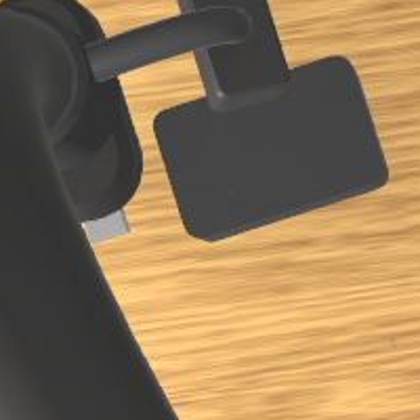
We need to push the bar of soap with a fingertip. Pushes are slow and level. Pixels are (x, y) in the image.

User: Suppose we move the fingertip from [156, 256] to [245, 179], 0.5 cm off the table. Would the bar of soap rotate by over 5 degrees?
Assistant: No
